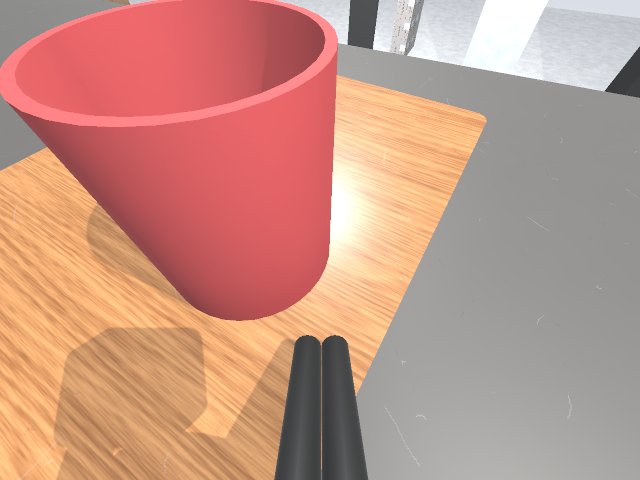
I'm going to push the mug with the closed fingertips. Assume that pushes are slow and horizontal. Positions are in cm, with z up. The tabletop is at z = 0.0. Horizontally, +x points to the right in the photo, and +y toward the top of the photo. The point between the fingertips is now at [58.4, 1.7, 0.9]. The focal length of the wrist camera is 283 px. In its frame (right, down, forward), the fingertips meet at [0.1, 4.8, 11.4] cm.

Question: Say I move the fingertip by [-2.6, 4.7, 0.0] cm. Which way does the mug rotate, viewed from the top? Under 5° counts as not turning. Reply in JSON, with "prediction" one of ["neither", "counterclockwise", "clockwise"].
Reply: {"prediction": "neither"}

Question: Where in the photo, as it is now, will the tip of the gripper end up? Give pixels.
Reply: [268, 259]

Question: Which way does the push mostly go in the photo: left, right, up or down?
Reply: up

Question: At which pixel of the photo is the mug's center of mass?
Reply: [236, 181]

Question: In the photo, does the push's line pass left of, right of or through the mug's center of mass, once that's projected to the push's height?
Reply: Through it
